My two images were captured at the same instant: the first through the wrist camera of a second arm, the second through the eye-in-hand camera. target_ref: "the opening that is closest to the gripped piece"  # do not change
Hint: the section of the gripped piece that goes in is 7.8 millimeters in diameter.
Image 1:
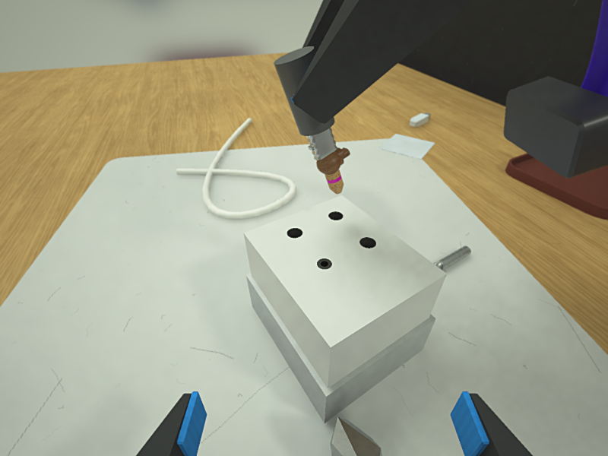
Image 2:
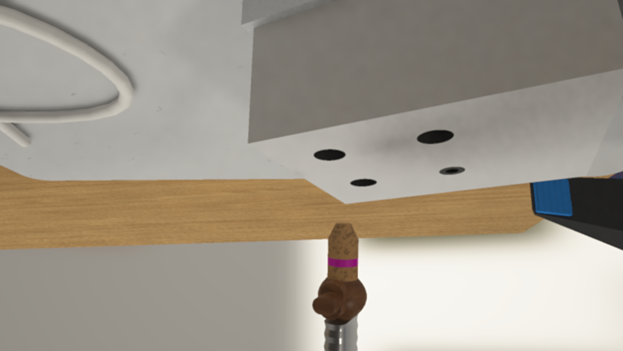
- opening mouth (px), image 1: [335, 215]
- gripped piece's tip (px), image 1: [338, 191]
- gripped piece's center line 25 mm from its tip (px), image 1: [325, 150]
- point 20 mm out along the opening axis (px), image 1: [337, 186]
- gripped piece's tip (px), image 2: [343, 223]
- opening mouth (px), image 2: [329, 155]
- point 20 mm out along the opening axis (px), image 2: [330, 228]
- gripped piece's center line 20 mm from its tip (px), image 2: [342, 301]
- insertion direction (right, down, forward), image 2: [0.00, -0.95, 0.31]
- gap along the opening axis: 19 mm
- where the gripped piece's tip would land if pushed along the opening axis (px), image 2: [341, 155]
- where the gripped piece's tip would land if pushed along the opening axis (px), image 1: [336, 219]
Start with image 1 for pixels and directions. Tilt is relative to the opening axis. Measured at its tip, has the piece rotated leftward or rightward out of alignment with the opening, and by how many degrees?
Rightward, 18°
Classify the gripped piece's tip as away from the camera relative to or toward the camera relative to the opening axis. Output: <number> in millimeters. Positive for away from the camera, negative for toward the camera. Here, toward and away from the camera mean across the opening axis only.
-3
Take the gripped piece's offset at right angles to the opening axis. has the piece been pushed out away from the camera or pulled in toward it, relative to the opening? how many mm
pulled in toward the camera, 3 mm
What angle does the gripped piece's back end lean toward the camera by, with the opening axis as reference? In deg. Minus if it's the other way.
3
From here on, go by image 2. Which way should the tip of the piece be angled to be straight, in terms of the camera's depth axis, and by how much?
Away from the camera, 18°
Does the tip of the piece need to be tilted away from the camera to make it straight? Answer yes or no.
yes
